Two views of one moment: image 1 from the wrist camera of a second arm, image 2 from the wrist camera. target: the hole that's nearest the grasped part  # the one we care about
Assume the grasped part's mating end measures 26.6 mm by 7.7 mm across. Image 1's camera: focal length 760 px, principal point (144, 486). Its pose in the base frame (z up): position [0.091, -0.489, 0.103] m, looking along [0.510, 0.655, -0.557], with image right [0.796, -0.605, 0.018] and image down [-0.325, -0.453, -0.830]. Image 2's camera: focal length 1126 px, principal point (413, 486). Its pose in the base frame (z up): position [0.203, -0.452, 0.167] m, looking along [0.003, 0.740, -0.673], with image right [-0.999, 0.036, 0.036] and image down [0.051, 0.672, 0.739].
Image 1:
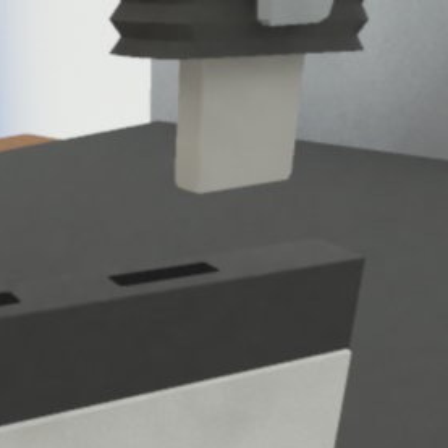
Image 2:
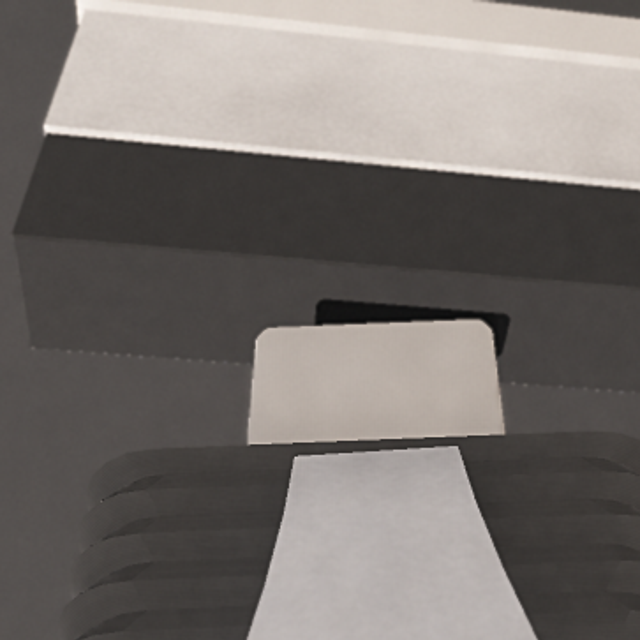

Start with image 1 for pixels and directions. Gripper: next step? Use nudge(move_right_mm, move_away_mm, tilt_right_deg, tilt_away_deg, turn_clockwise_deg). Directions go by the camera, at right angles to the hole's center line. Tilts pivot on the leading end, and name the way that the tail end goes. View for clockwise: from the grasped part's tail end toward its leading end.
nudge(-14.2, 9.5, 0, 0, 9)

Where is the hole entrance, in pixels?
(164, 273)

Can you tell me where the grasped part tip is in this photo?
(234, 182)

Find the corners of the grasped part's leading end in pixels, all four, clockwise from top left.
(175, 186), (265, 172), (289, 178), (198, 193)

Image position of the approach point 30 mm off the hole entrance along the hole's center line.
(169, 135)

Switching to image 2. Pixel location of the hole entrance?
(411, 329)

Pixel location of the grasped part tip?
(375, 348)

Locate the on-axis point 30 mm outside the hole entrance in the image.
(420, 488)

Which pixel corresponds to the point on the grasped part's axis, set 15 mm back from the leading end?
(377, 441)

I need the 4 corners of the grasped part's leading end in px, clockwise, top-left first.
(261, 328), (485, 319), (484, 367), (269, 376)

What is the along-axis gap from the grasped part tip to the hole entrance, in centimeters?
2.30 cm

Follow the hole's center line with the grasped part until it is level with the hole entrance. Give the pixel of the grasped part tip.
(372, 231)

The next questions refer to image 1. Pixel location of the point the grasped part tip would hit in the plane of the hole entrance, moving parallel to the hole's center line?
(225, 290)

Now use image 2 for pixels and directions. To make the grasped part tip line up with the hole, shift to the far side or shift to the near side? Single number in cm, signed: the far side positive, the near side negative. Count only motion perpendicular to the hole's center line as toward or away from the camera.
1.65

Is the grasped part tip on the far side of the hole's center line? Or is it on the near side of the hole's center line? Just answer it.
near side
